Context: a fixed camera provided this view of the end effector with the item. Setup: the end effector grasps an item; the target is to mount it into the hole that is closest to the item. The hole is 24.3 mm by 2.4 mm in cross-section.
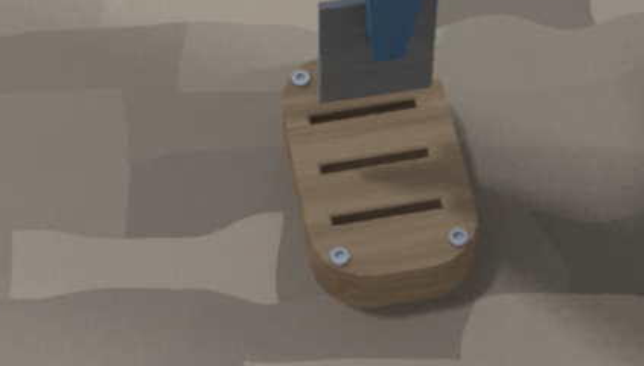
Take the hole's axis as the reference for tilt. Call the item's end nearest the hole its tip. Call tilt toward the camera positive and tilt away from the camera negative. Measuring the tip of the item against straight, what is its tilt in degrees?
+3°
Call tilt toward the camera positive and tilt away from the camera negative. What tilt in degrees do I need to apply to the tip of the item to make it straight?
-3°
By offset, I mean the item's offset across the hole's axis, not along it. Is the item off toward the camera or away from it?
away
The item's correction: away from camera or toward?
Toward the camera.
